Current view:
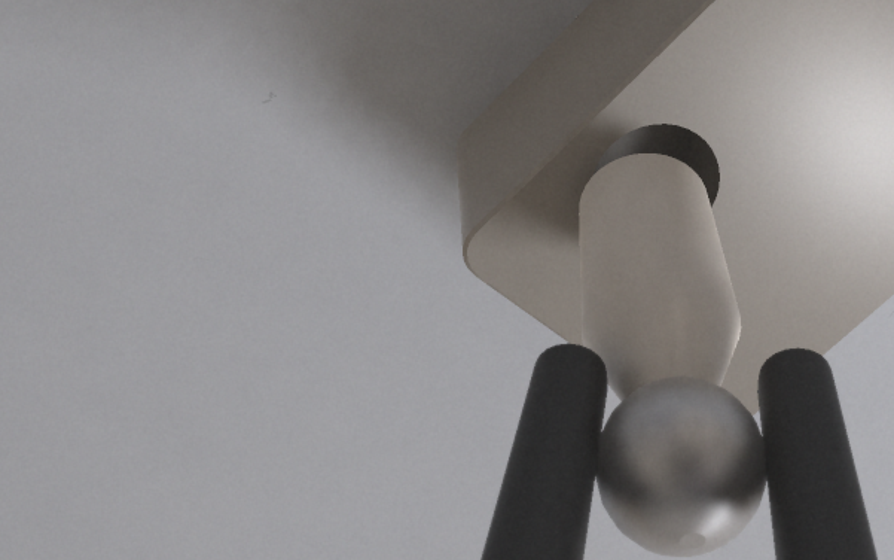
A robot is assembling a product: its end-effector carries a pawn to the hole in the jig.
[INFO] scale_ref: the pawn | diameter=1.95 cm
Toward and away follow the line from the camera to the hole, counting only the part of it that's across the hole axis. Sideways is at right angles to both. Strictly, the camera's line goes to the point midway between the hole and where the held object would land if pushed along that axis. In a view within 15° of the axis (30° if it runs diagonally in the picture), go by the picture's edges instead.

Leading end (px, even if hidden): (644, 207)
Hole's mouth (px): (656, 186)
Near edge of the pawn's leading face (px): (617, 160)
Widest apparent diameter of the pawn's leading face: 123 px
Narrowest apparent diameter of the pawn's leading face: 101 px
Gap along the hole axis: 3 mm
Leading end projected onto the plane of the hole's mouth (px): (639, 199)
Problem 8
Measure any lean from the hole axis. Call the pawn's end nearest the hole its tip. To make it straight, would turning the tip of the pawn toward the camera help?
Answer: No
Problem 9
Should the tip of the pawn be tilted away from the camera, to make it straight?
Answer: Yes
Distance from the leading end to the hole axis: 3 mm
